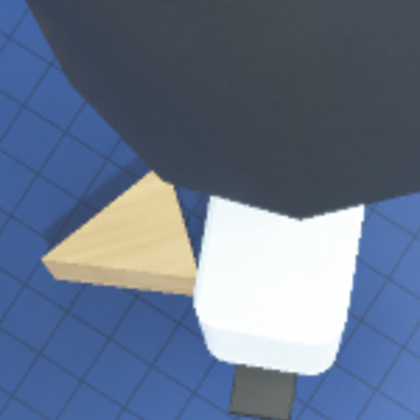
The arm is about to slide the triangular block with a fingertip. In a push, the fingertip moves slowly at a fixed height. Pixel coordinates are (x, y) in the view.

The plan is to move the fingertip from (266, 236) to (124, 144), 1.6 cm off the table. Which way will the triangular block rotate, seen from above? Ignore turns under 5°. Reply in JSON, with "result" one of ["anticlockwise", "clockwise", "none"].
{"result": "anticlockwise"}
